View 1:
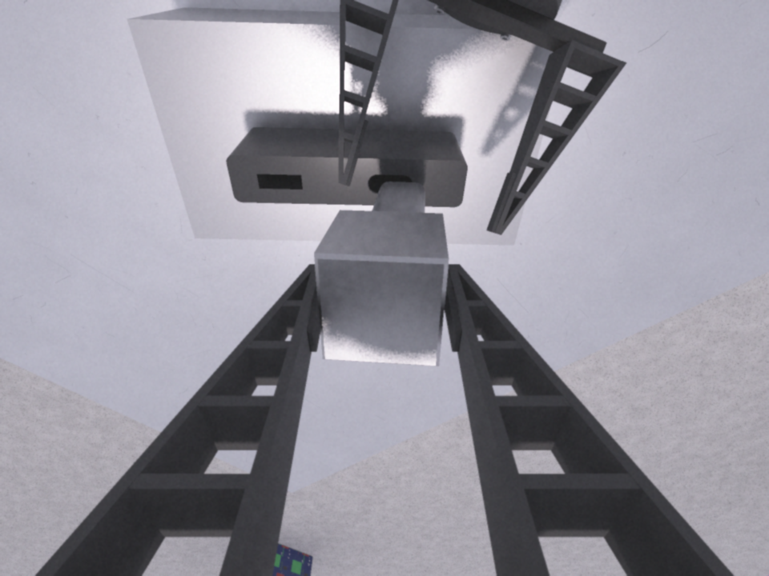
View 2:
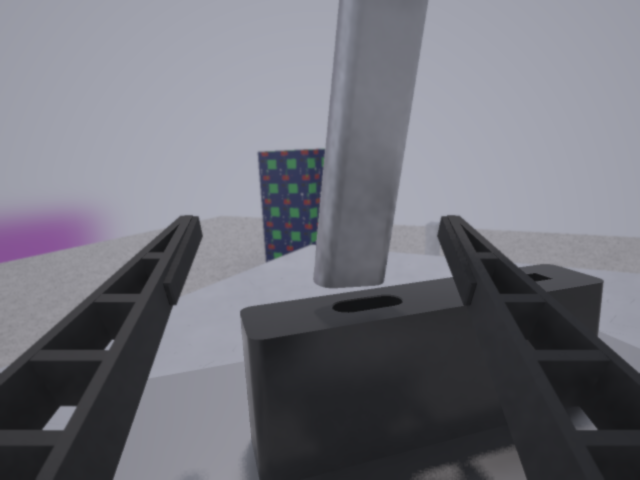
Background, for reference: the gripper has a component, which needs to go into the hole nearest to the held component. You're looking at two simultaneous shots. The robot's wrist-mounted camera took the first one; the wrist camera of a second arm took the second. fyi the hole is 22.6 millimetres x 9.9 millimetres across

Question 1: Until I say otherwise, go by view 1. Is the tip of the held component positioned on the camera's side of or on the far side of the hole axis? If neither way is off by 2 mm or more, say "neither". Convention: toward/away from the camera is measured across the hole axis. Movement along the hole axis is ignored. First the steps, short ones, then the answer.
View 1: tip at (402, 191), hole at (390, 184)
View 2: tip at (349, 279), hole at (367, 303)
Let g be the gap along the axis, d the offset away from view 1's camera, and s the offset to the right in view 1
s ≈ 5.8 mm
In view 1 it looks 3.7 mm out along the axis: 0.41 g + 0.91 d - 0.03 s = 3.7
In view 2 it looks 7.0 mm out along the axis: 0.93 g + 0.31 d - 0.17 s = 7.0
Solving: g = 8.4 mm, d = 0.5 mm
Answer: neither

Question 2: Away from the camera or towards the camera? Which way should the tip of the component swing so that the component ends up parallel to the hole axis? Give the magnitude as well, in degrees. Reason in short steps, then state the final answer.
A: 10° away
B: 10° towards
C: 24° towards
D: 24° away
If it were straight, the component would be seen about 25° from end-on
It's seen about 15° from end-on
Its tail end leans 25 - 15 = 10° towards the camera, so its tip points away from the camera
Answer: B

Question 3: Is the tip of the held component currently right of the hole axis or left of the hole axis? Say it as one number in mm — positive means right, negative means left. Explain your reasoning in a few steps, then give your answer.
Tip at (402, 191), hole at (390, 184)
Gap along the axis ≈ 8.3 mm
Pushed straight in, it lands at (401, 184)
Its miss has a component of 11.3 px right
Scale that way ≈ 1.96 px/mm
Offset = 11.3 / 1.96 = 5.8 mm
Answer: 5.8

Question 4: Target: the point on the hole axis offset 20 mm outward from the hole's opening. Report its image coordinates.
(390, 202)

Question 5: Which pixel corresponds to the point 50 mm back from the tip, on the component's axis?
(396, 226)

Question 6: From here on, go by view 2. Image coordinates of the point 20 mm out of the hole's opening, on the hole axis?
(366, 240)

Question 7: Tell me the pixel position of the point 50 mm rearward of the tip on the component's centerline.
(370, 106)

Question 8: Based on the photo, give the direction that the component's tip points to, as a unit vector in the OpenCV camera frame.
[-0.09, 0.94, 0.34]

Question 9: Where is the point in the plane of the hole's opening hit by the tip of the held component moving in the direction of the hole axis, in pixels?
(350, 305)
